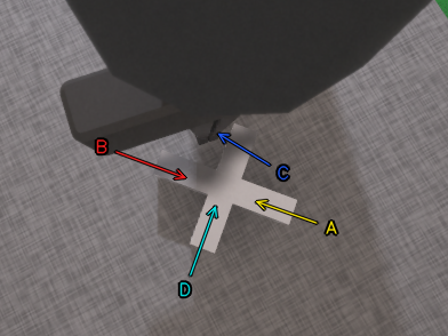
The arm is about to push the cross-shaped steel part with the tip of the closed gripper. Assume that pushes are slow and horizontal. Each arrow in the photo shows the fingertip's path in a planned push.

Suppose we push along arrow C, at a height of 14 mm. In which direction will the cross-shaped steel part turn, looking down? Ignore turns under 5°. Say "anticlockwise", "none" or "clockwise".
anticlockwise
